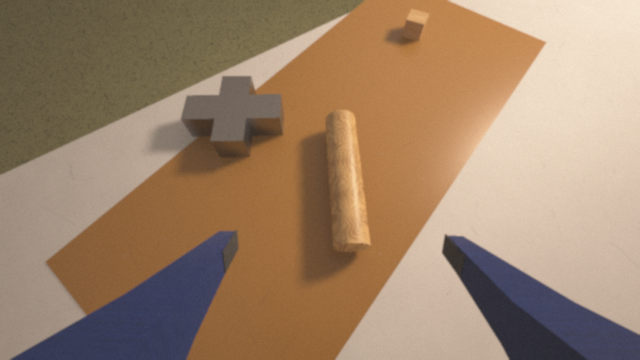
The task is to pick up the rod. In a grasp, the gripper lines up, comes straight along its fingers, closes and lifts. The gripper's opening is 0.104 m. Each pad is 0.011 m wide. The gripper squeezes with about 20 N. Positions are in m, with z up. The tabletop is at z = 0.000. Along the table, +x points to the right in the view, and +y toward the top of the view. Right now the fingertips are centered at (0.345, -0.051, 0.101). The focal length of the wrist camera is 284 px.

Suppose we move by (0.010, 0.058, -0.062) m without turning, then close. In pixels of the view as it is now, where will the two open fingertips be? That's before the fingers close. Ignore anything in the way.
(279, 188) and (410, 190)

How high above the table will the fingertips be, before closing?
0.039 m

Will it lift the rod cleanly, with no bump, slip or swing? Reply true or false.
false
